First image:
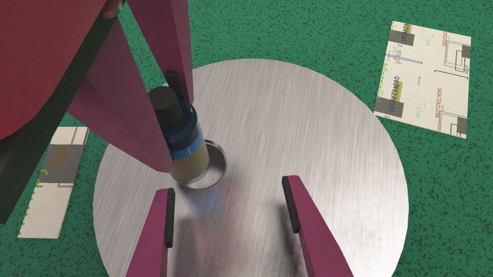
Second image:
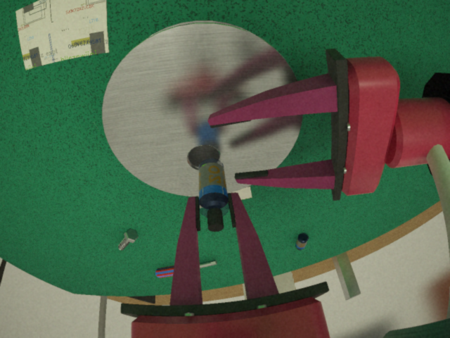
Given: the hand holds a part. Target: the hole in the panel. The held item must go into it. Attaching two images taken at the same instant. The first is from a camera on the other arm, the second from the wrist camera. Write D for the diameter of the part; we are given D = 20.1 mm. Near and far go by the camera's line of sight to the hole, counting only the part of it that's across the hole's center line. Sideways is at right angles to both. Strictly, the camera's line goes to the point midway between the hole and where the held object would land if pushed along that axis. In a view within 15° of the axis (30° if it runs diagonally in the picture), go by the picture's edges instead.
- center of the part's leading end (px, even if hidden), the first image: (189, 165)
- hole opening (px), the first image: (199, 163)
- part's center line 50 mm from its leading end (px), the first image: (164, 106)
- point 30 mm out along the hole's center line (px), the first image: (188, 134)
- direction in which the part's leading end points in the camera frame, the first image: [0.02, 0.48, 0.88]
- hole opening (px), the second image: (204, 158)
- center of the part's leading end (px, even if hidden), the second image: (211, 166)
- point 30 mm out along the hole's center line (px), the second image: (205, 186)
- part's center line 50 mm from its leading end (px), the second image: (215, 220)
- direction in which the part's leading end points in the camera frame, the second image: [-0.10, -0.70, 0.70]
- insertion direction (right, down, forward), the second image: [-0.11, -0.70, 0.70]
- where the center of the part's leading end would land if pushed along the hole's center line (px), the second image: (210, 160)
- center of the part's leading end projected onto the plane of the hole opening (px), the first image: (192, 171)

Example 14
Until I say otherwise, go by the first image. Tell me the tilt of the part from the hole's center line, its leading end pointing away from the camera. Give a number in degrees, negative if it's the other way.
0

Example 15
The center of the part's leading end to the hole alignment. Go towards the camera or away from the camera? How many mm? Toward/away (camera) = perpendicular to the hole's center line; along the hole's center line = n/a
away, 2.8 mm

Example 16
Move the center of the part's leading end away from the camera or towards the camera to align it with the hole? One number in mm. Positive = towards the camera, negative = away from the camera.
-2.8

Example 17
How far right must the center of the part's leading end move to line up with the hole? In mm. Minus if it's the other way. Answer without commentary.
4.8

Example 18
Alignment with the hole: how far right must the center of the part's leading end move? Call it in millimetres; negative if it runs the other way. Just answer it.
4.8
